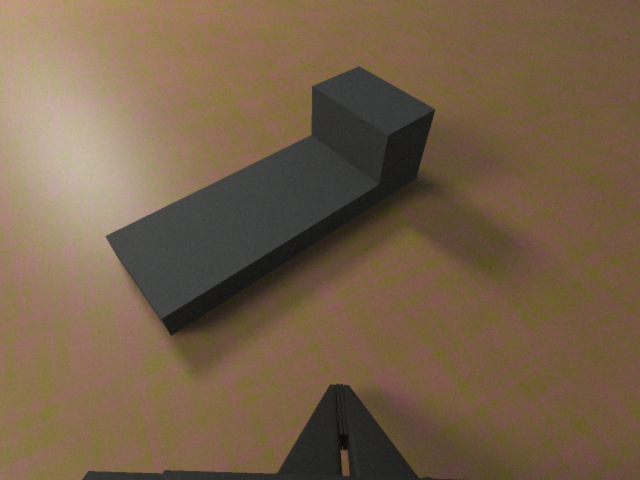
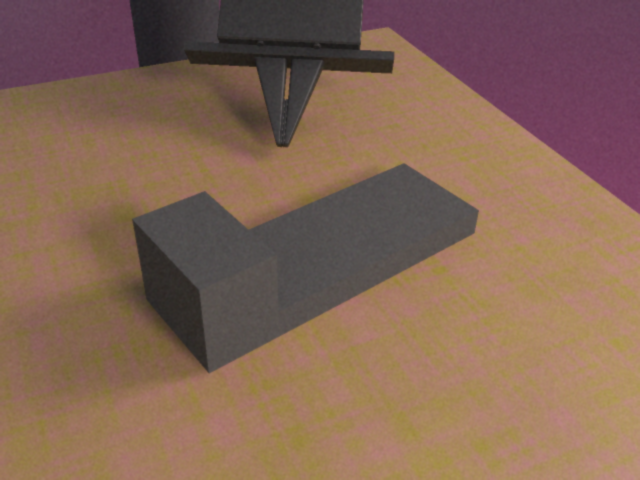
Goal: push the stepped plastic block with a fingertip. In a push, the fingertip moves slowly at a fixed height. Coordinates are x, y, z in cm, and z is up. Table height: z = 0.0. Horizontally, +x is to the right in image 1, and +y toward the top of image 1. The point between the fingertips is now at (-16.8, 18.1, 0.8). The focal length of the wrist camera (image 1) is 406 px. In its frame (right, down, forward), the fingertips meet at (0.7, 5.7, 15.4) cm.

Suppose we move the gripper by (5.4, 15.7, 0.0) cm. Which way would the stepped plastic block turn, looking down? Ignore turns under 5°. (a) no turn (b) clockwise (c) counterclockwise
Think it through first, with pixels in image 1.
The push goes from (339, 390) to (416, 140).
In image 1, it goes mostly up.
The center of mass is at (309, 177). Projected to the push's height, it's at (308, 187).
The push's line passes right of the center of mass.
Pushing up, right of the center of mass, turns it counterclockwise.
Answer: c
